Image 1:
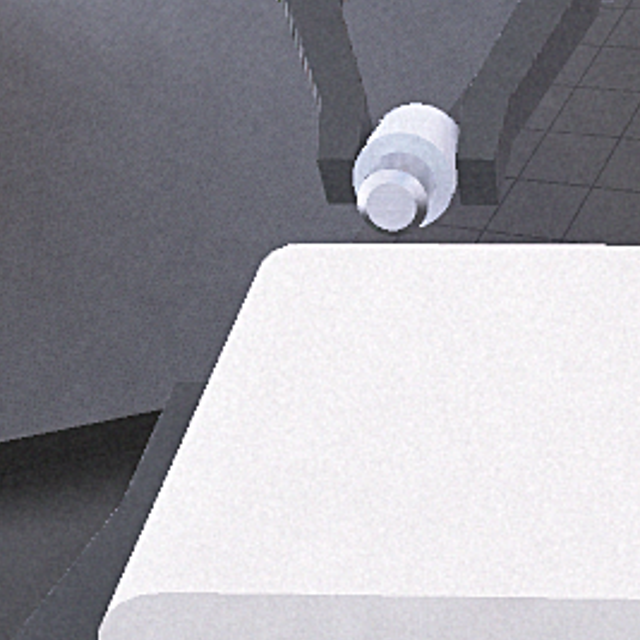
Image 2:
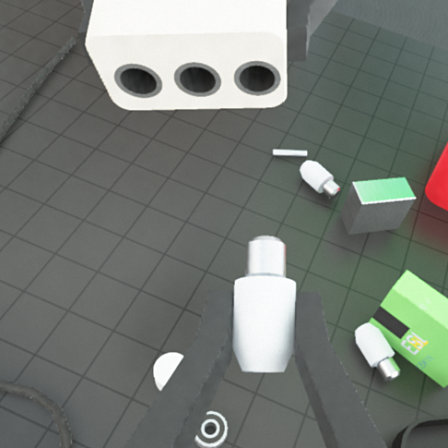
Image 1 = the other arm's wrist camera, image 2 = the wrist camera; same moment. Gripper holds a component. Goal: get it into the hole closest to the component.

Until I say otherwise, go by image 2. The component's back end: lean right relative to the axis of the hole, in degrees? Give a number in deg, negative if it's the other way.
-0.8

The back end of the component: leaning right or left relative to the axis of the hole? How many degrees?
0.8° left

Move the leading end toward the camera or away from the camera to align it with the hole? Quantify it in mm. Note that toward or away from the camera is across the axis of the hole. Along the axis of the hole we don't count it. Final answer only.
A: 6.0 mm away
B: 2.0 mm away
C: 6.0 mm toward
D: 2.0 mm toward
C

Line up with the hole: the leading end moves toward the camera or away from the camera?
toward

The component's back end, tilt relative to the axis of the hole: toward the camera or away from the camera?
away

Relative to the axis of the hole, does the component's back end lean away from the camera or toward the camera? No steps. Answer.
away

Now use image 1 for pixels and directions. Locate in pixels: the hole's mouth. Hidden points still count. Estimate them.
[351, 380]

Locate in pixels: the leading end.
[390, 206]

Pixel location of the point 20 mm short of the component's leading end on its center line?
[408, 171]

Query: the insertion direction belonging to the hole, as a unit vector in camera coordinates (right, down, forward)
[-0.03, 0.53, -0.85]

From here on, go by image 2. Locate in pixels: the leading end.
[266, 240]

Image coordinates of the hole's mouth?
[257, 78]

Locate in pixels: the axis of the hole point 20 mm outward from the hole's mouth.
[256, 123]

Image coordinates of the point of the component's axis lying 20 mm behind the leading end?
[264, 302]

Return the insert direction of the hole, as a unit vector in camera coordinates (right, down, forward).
[0.00, -0.92, 0.40]

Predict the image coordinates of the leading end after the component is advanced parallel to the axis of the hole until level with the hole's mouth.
[267, 91]

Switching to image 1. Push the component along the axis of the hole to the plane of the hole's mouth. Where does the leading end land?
[329, 417]
